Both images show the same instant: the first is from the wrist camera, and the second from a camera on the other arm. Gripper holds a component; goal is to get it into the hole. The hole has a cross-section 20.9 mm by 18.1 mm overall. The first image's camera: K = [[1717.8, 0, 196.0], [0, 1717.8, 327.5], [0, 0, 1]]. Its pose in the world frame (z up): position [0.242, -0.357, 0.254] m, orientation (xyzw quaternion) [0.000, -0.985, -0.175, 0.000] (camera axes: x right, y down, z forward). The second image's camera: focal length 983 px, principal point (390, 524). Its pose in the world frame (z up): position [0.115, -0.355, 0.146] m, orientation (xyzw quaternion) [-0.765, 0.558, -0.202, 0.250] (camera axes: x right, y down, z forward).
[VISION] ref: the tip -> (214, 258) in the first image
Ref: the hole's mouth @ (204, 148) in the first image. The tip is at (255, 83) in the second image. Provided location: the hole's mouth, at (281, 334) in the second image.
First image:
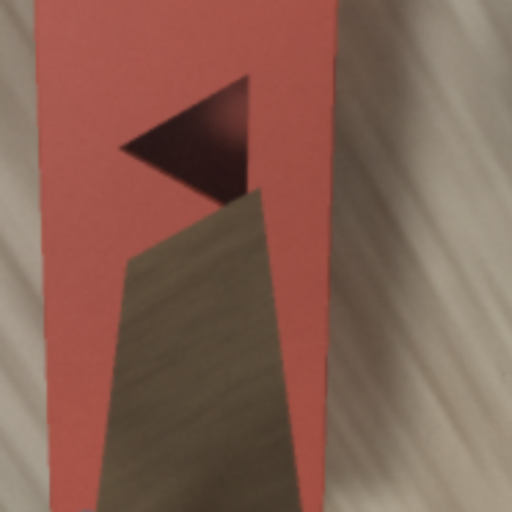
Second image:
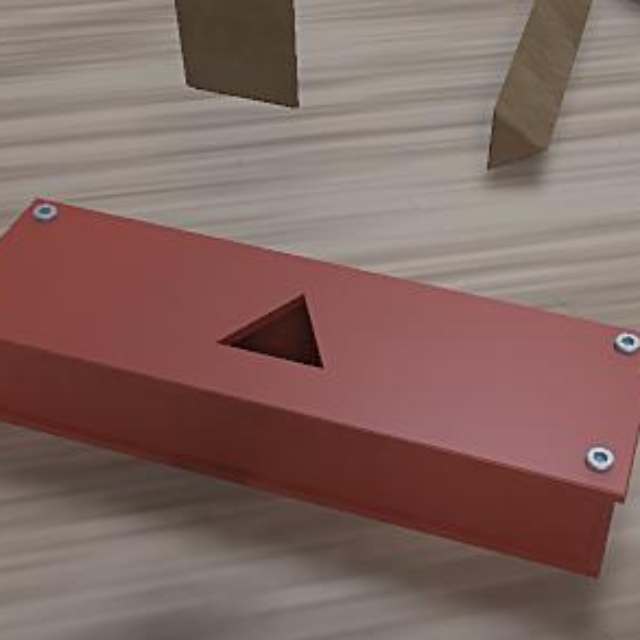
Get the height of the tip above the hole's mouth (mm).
47.9 mm
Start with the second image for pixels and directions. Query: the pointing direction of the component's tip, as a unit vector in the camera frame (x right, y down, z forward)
[-0.03, 0.61, 0.79]
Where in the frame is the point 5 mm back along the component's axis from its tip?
(252, 49)
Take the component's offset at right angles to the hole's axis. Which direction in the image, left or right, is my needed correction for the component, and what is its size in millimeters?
Right, 0.9 mm
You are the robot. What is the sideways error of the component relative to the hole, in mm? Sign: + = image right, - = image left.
-0.9 mm
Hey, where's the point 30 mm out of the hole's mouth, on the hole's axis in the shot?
(269, 190)
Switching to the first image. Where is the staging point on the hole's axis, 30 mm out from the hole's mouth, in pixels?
(205, 209)
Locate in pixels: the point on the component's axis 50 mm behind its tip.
(220, 440)
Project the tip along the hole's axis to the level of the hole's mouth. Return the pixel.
(211, 152)
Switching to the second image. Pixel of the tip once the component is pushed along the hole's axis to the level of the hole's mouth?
(276, 336)
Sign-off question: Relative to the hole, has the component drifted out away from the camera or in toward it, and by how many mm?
In toward the camera, 0.6 mm
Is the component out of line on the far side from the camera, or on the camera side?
On the camera side, 0.6 mm.
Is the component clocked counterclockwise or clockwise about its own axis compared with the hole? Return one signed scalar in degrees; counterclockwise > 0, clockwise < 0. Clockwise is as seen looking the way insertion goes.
0
